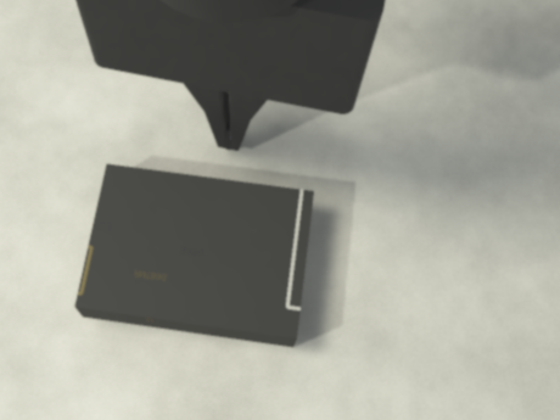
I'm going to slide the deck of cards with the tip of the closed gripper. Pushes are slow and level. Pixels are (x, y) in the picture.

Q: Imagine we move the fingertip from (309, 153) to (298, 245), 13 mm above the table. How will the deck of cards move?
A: It slides, and turns clockwise by about 25° (seen from above).
